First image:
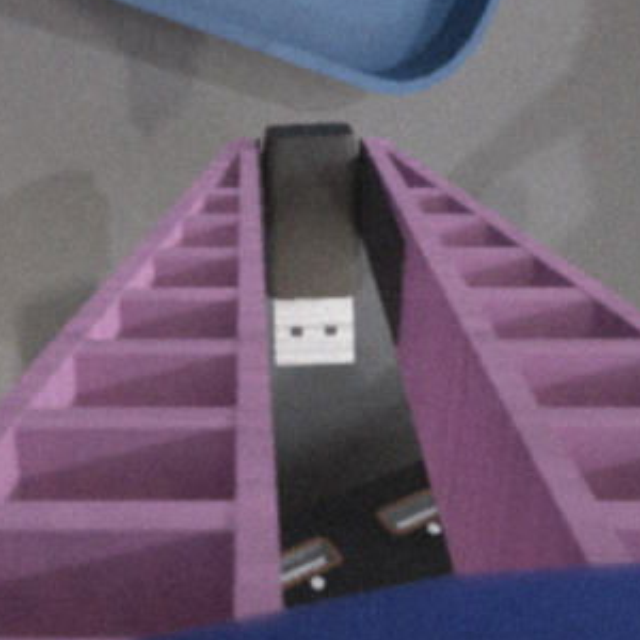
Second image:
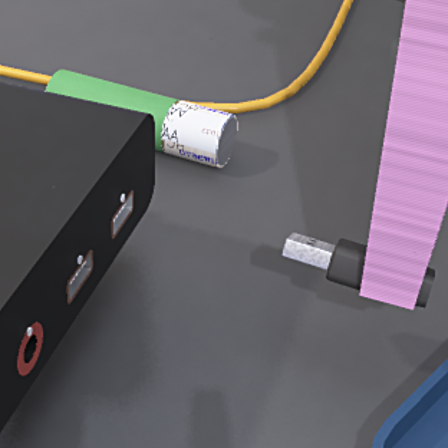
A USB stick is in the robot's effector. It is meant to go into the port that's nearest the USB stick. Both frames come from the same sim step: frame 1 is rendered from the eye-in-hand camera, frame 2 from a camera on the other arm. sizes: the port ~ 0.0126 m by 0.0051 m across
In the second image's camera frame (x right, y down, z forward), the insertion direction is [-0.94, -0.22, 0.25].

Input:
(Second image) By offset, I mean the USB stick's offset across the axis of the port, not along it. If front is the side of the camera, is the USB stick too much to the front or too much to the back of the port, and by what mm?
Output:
Too much to the front, 0.7 mm.
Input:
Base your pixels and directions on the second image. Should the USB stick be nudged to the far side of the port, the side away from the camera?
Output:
Yes
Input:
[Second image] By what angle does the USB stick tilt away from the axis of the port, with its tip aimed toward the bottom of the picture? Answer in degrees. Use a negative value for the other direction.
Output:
-4
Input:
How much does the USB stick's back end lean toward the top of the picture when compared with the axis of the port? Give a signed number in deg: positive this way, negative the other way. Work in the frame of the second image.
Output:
-4
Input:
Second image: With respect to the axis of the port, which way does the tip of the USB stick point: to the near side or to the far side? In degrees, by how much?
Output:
4° to the near side
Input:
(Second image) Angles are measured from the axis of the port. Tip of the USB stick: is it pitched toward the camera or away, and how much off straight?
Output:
Toward, 4°
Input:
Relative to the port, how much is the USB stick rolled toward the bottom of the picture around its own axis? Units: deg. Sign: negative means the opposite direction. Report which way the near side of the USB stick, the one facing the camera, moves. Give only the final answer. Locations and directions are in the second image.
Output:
-30
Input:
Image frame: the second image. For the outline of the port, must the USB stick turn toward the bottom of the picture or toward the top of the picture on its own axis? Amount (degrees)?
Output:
30° down
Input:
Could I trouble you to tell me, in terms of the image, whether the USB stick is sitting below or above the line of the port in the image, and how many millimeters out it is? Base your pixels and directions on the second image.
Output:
Above, 2.6 mm
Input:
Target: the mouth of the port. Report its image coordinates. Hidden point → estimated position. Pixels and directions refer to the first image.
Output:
[300, 562]
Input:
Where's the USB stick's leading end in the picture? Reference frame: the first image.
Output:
[313, 357]
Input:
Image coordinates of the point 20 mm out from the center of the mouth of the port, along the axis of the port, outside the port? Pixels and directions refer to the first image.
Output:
[304, 472]
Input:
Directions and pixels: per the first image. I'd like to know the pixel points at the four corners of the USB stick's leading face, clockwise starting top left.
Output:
[274, 352], [349, 349], [353, 363], [275, 366]
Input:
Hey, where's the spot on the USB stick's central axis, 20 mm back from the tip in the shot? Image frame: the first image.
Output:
[310, 238]
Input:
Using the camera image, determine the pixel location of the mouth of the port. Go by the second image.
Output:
[122, 214]
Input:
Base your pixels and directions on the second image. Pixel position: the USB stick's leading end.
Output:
[287, 243]
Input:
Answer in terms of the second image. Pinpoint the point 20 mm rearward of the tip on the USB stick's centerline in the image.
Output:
[364, 267]
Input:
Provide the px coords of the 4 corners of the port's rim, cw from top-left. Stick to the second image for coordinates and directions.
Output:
[131, 193], [132, 208], [113, 235], [112, 220]
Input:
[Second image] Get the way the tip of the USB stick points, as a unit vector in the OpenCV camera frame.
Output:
[-0.94, -0.29, 0.18]
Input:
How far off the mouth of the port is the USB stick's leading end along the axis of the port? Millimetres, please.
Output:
44.5 mm
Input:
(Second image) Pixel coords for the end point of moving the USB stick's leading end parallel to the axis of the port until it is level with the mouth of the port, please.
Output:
[124, 204]
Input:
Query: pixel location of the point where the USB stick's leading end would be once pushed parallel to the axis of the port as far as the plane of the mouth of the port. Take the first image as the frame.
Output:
[302, 574]
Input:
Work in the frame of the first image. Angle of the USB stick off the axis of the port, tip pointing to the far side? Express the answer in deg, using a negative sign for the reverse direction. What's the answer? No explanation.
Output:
-4
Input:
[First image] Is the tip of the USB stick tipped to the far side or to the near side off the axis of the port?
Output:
near side
